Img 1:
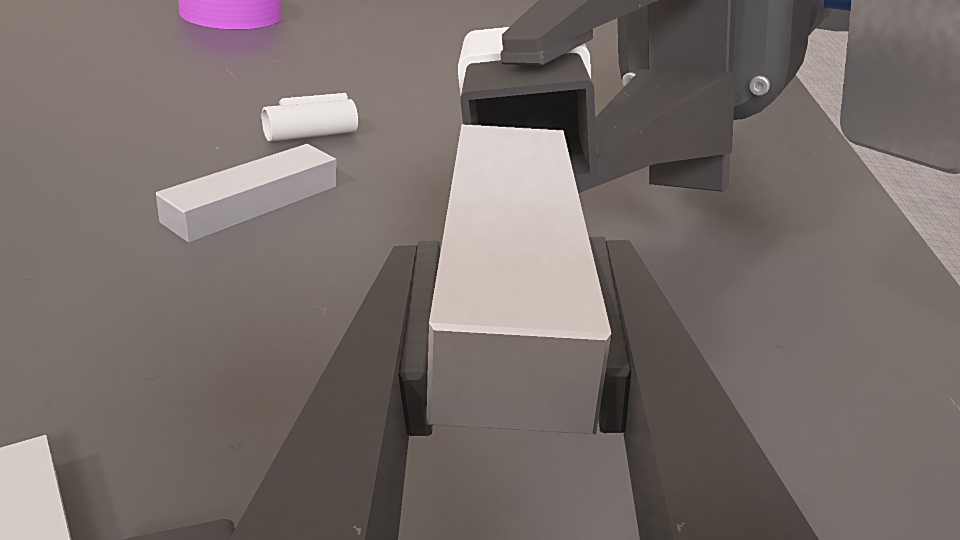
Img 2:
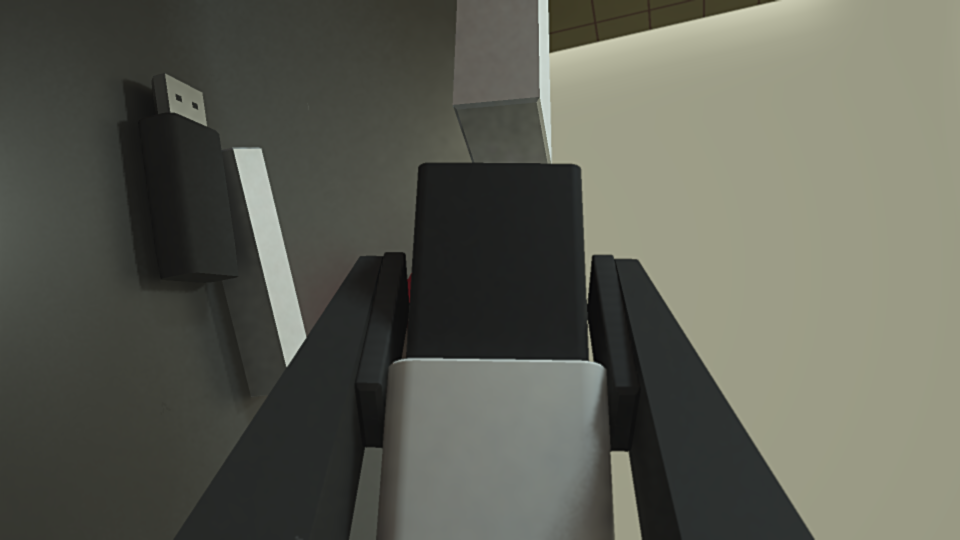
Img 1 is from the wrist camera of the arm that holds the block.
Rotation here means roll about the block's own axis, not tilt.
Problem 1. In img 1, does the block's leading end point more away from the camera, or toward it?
away
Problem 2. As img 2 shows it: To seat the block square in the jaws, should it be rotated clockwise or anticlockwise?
clockwise
